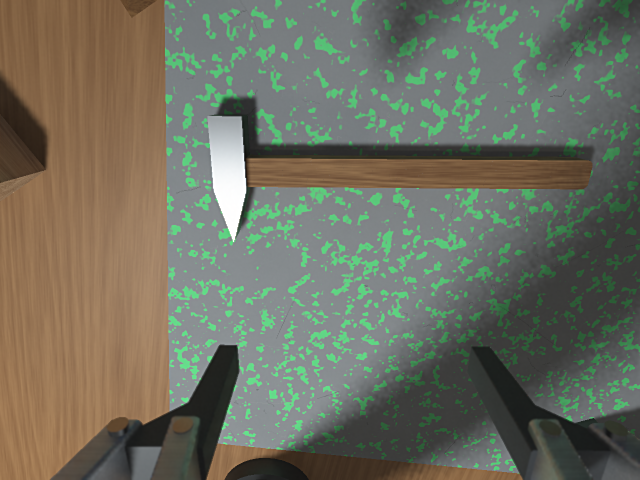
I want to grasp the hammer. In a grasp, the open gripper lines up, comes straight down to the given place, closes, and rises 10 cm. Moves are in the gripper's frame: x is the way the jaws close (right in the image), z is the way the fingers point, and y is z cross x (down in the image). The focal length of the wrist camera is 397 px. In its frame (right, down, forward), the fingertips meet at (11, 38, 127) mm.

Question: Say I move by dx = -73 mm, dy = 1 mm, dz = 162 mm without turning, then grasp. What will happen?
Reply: It's held firmly, and lifts cleanly.

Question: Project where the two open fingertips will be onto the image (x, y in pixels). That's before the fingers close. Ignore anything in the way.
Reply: (181, 214) and (285, 214)

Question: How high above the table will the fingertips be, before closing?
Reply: 17 mm
